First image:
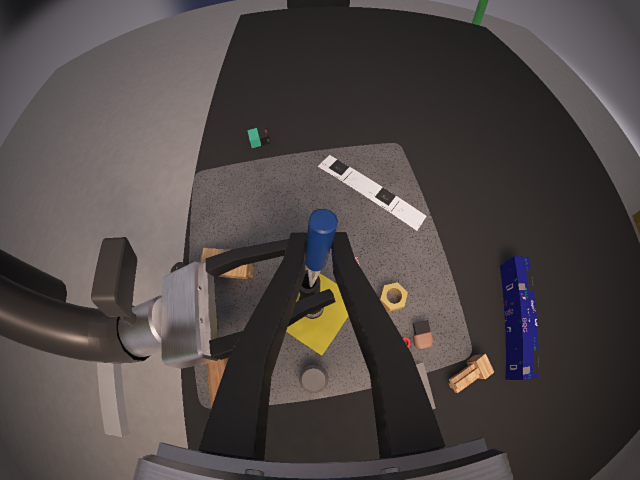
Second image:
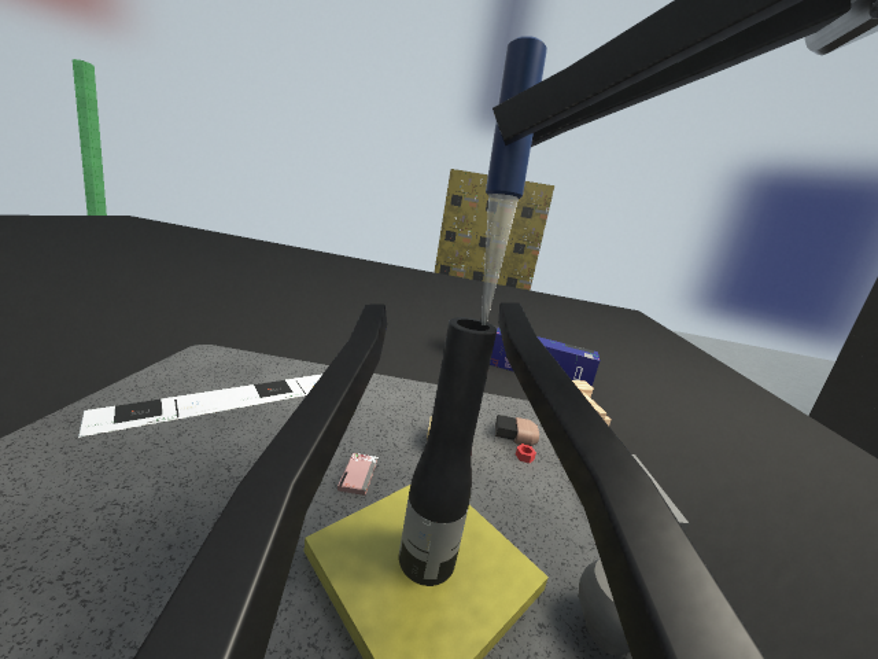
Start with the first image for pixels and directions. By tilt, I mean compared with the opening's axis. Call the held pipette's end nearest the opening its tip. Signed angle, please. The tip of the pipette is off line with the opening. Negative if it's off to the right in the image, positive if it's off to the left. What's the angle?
5°
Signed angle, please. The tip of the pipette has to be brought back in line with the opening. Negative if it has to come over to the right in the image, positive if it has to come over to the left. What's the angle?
-5°
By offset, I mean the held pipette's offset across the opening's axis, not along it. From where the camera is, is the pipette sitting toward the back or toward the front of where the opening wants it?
front
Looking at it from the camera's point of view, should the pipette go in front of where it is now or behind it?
behind
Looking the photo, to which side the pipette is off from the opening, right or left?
Right
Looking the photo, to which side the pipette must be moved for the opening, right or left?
Left
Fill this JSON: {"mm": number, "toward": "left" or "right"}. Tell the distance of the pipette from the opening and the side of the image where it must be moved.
{"mm": 1.8, "toward": "left"}
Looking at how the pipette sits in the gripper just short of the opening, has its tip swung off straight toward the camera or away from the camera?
Its tip has swung 2° toward the camera.
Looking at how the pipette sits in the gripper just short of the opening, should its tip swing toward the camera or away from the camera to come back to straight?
Its tip should swing 2° away from the camera.
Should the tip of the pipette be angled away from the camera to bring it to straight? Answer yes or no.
yes
